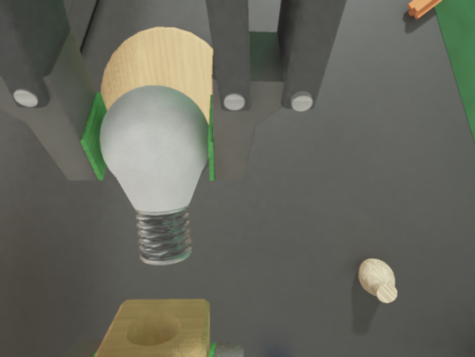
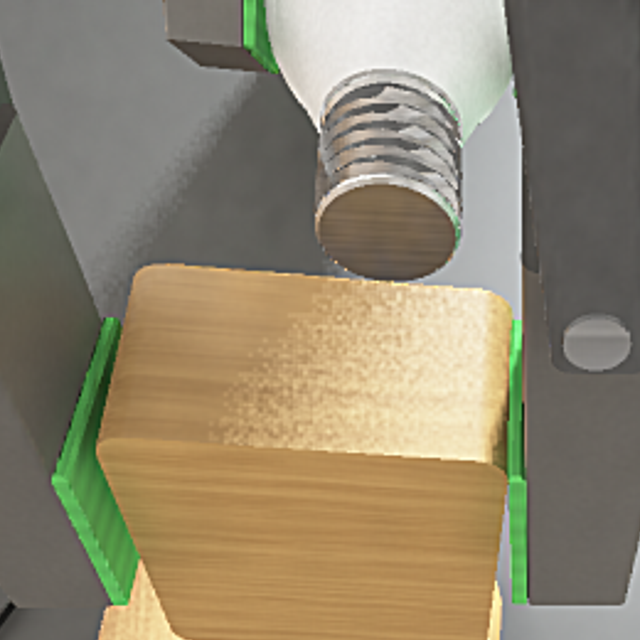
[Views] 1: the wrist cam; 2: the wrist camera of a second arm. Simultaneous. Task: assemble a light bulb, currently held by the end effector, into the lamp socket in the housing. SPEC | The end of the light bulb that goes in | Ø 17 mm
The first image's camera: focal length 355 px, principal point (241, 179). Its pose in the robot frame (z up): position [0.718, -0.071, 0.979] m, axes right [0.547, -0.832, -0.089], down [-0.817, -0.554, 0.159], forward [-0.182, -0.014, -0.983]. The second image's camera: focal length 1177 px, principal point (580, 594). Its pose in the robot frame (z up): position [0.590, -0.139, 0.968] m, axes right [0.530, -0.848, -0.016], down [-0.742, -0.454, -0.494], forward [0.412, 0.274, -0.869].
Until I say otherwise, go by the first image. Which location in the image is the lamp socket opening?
(153, 328)
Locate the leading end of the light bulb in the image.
(166, 254)
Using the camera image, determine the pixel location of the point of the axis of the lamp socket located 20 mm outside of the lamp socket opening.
(151, 271)
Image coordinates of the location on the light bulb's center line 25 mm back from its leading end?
(160, 178)
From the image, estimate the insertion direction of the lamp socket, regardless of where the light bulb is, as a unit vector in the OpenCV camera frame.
[-0.02, 0.98, 0.20]
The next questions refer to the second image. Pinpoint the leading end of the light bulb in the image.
(387, 235)
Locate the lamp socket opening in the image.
(326, 394)
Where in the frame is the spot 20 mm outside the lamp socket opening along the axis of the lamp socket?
(343, 246)
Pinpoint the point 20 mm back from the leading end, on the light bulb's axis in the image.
(392, 111)
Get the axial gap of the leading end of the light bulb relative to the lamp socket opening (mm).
24.6
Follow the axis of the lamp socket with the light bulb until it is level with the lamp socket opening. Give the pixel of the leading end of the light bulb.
(370, 412)
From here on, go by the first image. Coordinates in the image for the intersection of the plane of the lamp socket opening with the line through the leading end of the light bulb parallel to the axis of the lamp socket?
(168, 323)
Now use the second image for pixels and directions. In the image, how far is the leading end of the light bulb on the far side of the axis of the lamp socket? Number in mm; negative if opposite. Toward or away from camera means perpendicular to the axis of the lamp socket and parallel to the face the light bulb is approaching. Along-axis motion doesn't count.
2.1
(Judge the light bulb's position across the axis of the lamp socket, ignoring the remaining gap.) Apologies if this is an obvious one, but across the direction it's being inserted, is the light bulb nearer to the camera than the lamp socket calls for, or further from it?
further
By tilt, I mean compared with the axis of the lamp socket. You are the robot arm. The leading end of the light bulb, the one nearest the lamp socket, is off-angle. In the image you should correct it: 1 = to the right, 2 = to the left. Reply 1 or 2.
2
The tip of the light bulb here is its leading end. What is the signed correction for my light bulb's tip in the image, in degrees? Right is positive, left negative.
-2.5°
